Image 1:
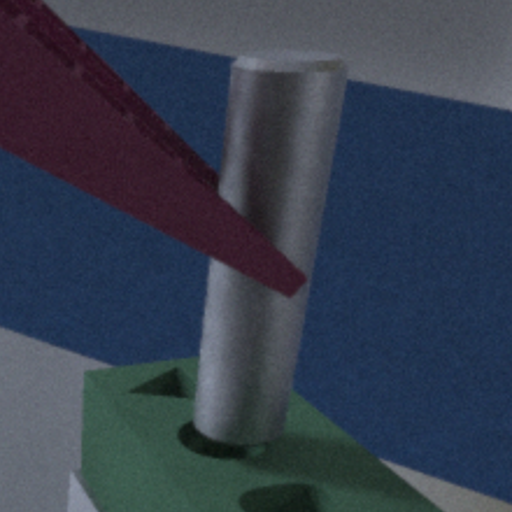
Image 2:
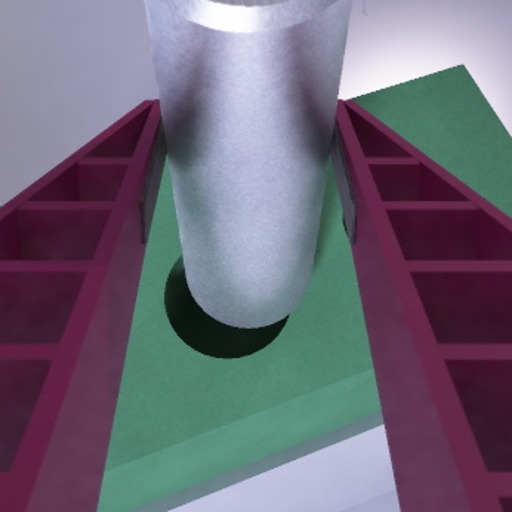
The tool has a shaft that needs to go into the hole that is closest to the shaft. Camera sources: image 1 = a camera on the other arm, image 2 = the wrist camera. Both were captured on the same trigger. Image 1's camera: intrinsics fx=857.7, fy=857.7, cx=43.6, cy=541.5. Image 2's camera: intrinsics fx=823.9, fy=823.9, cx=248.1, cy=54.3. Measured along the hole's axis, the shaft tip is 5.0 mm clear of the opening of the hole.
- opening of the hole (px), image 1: (222, 437)
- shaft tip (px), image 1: (237, 428)
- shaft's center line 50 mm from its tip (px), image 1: (263, 246)
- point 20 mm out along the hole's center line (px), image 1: (231, 372)
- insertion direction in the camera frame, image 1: [0.00, 0.82, 0.58]
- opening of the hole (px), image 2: (228, 293)
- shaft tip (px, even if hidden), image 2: (248, 269)
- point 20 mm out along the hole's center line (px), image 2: (226, 251)
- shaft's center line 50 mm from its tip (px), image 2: (248, 133)
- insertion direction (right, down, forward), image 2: [0.00, 0.62, 0.79]
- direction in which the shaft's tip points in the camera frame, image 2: [0.00, 0.62, 0.79]
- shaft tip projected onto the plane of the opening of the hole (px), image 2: (248, 279)
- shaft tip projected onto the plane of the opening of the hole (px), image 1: (235, 444)
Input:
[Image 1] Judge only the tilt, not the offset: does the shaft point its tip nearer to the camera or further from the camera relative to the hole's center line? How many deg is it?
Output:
0.0°
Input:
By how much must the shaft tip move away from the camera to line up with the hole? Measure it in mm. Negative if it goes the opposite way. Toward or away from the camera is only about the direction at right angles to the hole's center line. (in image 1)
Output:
+3
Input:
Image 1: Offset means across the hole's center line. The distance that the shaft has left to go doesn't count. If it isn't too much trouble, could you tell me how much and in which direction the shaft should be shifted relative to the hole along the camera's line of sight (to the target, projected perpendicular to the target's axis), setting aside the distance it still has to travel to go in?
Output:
3 mm away from the camera
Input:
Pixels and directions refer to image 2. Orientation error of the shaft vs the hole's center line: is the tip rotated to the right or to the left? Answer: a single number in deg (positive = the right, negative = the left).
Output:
0.0
